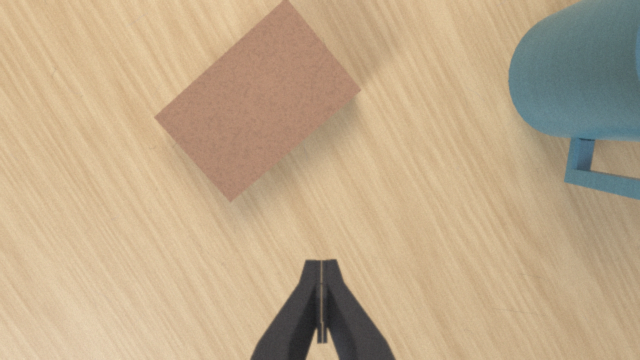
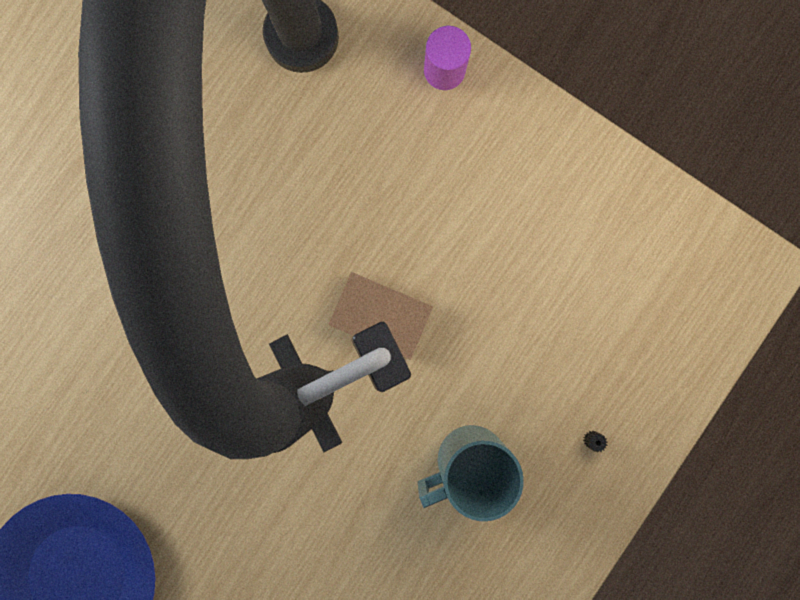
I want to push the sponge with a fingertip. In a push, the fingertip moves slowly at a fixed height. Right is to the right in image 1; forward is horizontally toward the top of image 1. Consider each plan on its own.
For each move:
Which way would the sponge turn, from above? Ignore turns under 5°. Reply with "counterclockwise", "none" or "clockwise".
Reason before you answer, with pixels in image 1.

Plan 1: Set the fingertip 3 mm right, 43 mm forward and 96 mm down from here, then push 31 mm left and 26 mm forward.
Center of mass: [260, 104]
Path: [325, 158] to [276, 117]
The line of the push goes through the center of mass.
That leaves almost no lever to turn it.
Answer: none

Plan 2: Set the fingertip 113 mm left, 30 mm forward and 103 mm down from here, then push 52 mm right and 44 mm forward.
Center of mass: [260, 104]
Path: [150, 177] to [226, 110]
Looking along the push, its line passes 13 mm left of the center of mass.
Pushing on the left turns it clockwise.
Answer: clockwise

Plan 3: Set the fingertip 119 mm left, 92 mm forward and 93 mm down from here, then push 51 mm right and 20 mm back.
Center of mass: [260, 104]
Path: [127, 79] to [210, 113]
Looking along the push, its line passes 16 mm right of the center of mass.
Pushing on the right turns it counterclockwise.
Answer: counterclockwise

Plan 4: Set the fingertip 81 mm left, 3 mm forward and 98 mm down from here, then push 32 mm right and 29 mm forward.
Center of mass: [260, 104]
Path: [198, 218] to [246, 174]
Looking along the push, its line passes 25 mm right of the center of mass.
Pushing on the right turns it counterclockwise.
Answer: counterclockwise

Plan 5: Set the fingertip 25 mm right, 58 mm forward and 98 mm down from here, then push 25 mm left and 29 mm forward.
Center of mass: [260, 104]
Path: [359, 134] to [321, 88]
Looking along the push, its line passes 36 mm right of the center of mass.
Pushing on the right turns it counterclockwise.
Answer: counterclockwise

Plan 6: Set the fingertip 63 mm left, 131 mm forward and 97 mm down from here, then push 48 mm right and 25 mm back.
Center of mass: [260, 104]
Path: [218, 15] to [297, 57]
Looking along the push, its line passes 36 mm left of the center of mass.
Pushing on the left turns it clockwise.
Answer: clockwise
